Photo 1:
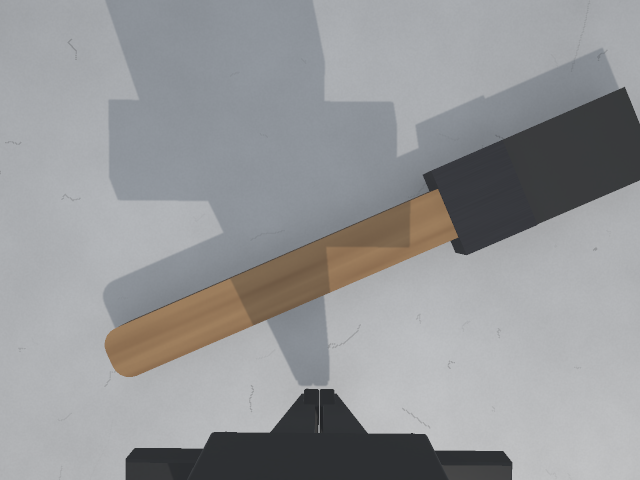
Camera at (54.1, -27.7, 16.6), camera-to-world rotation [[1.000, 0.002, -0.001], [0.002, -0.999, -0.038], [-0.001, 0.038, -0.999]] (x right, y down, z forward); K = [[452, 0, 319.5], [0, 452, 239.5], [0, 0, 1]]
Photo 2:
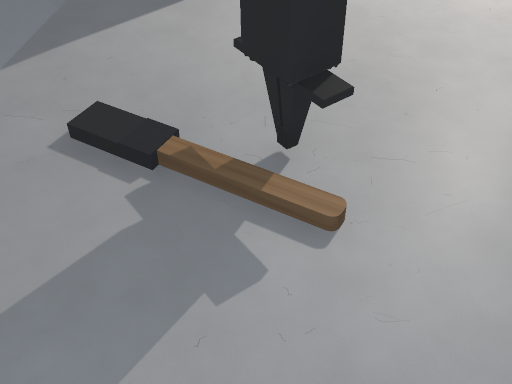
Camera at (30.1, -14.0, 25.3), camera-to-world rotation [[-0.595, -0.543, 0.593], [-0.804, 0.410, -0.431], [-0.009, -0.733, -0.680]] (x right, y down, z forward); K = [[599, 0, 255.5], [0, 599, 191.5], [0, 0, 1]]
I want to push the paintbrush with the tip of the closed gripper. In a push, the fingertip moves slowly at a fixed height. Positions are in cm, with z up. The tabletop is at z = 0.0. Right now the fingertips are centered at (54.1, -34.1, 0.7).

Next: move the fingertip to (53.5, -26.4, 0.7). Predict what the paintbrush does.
It slides, and turns clockwise by about 25° (seen from above).
